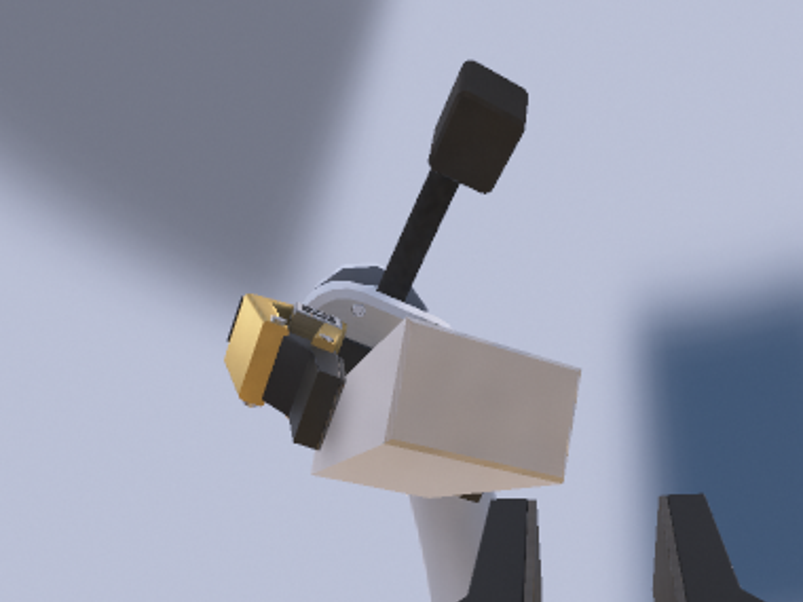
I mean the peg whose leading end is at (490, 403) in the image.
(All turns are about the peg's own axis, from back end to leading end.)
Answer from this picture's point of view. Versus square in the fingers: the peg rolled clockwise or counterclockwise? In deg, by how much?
7° counterclockwise
